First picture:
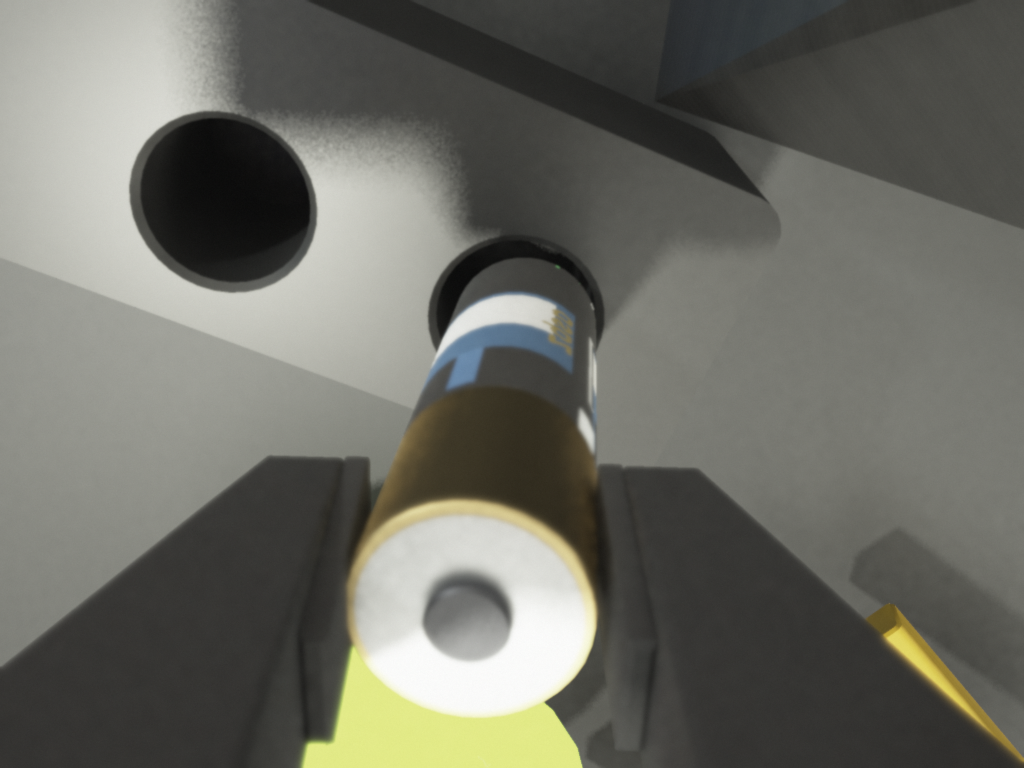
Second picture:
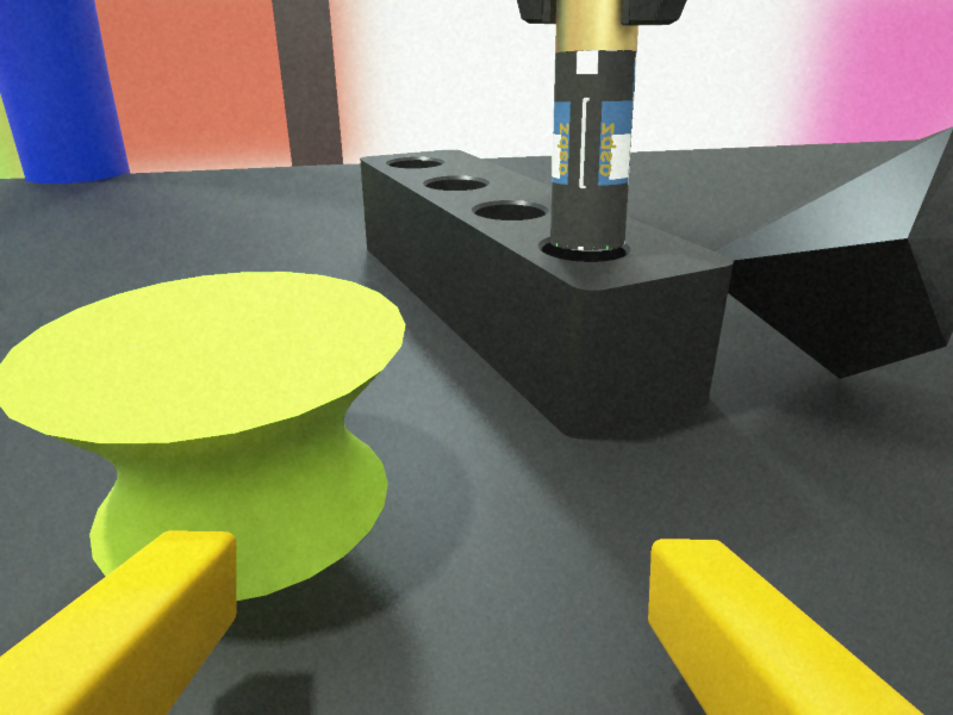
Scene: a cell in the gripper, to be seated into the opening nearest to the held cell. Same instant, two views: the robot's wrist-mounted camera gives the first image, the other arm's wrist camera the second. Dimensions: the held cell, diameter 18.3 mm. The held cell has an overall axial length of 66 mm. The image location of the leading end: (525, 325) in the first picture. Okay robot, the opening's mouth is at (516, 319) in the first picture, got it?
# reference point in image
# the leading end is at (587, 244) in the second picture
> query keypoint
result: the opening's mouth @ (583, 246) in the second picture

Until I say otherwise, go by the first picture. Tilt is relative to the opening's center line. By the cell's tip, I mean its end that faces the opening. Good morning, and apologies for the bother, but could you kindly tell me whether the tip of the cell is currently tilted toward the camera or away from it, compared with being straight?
Away
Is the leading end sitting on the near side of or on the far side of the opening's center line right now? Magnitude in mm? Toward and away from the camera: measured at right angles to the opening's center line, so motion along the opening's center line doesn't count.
0 mm
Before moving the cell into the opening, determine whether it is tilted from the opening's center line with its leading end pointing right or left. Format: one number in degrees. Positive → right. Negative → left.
+5
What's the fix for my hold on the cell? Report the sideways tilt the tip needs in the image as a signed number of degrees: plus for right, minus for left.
-5°
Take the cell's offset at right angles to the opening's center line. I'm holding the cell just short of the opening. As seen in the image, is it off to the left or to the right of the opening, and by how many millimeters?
To the right, 1 mm
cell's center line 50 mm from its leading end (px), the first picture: (488, 514)
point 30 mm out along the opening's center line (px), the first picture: (519, 430)
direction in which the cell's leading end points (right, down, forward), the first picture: [0.07, -0.37, 0.93]
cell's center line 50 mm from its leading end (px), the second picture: (597, 20)
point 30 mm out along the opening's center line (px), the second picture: (593, 121)
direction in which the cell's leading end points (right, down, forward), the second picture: [0.01, 0.93, 0.36]
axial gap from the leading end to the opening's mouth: 1 mm
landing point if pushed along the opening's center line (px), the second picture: (586, 248)
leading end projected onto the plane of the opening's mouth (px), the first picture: (524, 322)
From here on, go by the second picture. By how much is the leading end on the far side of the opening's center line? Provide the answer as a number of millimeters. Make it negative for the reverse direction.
-1
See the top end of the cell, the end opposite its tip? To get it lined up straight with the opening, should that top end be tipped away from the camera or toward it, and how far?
Toward the camera, 6 degrees.
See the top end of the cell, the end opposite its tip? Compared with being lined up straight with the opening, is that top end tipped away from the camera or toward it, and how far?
Away from the camera, 6 degrees.
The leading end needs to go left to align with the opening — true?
yes
